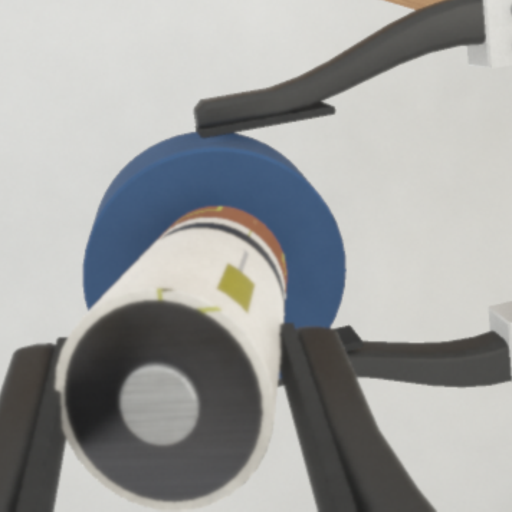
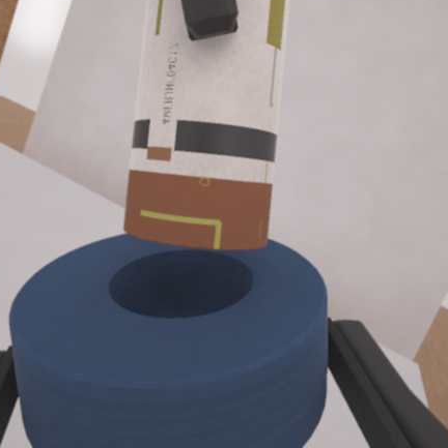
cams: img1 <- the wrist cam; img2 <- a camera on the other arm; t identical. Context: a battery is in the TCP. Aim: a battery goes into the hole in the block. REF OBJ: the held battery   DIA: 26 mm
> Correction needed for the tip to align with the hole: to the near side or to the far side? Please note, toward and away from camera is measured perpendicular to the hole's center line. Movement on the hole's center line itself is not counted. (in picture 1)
far side
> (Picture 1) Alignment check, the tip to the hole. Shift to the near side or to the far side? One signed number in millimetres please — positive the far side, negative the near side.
2.9
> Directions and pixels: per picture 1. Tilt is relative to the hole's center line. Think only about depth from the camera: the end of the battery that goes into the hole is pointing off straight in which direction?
Away from the camera
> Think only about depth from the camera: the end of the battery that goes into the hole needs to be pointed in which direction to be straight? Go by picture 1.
Toward the camera
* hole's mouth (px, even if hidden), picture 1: (217, 268)
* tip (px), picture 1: (219, 271)
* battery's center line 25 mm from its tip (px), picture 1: (198, 319)
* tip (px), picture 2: (194, 236)
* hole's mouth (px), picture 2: (181, 278)
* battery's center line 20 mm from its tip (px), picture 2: (205, 127)
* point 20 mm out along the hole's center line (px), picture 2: (174, 173)
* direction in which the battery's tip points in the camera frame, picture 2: [-0.10, 0.99, -0.04]
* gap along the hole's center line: 8.0 mm
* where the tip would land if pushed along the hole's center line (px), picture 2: (196, 277)
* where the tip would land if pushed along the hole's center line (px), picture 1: (216, 255)
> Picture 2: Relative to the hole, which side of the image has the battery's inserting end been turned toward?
Left
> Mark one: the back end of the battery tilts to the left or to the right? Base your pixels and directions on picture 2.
right
